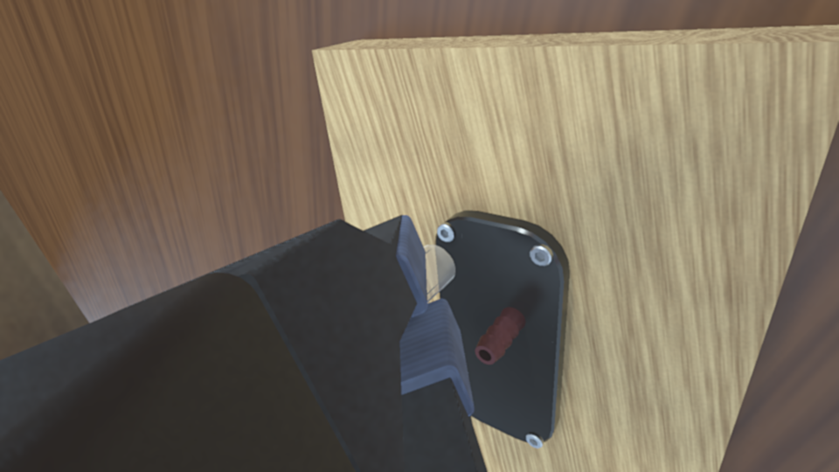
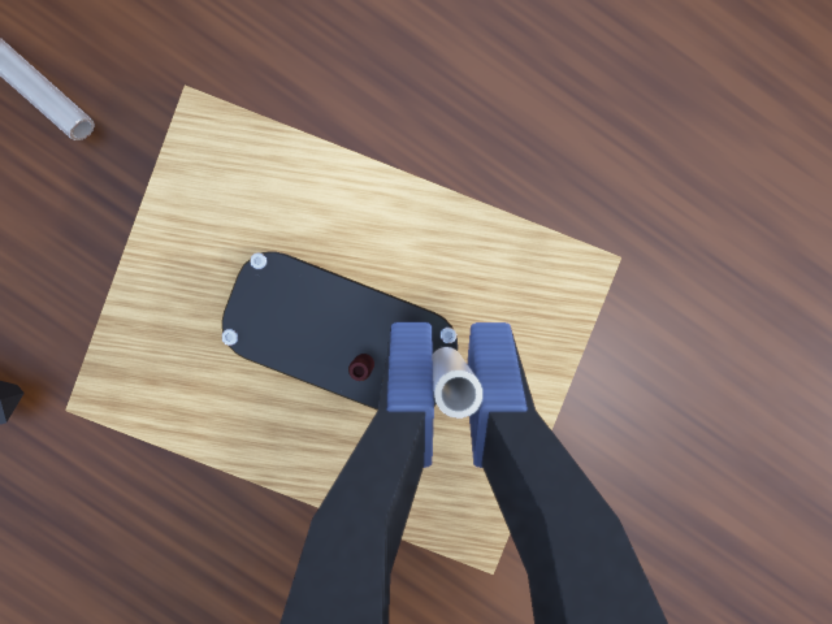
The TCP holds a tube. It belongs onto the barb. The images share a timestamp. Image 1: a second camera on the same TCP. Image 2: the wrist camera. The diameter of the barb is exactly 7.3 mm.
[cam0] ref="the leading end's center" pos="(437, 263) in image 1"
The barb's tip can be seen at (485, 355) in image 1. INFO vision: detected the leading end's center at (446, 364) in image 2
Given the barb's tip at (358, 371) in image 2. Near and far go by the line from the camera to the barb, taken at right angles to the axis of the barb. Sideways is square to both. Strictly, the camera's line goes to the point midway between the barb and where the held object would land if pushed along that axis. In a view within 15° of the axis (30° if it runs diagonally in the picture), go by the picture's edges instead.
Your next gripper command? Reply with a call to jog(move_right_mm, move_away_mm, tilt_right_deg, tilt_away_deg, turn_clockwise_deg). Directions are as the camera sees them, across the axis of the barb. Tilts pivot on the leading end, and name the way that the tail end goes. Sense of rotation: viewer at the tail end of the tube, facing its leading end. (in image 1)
jog(23.8, 13.2, 0, 0, 0)
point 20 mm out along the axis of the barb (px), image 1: (442, 410)
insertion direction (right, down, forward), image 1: [0.57, -0.44, 0.69]
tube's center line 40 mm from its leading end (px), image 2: (455, 387)
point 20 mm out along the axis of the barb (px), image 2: (350, 382)
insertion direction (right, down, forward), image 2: [0.00, -0.04, 1.00]
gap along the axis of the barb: 0.1 mm
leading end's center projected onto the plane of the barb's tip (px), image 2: (446, 364)
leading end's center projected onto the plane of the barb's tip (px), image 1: (437, 262)
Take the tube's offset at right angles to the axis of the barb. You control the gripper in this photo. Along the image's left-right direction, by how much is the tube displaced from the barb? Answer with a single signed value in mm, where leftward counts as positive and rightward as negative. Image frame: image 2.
-27.1 mm
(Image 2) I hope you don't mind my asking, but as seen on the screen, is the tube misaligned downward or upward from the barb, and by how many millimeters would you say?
Upward, 2.4 mm
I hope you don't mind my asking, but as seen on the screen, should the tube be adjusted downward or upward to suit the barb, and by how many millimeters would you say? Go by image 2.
Downward, 2.4 mm
